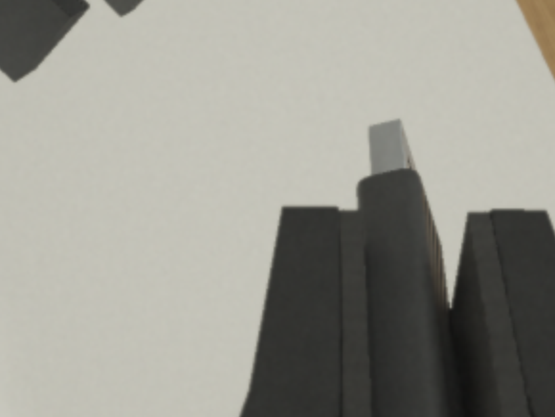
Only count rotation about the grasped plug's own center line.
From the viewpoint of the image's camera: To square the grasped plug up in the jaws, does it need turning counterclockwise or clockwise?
Clockwise
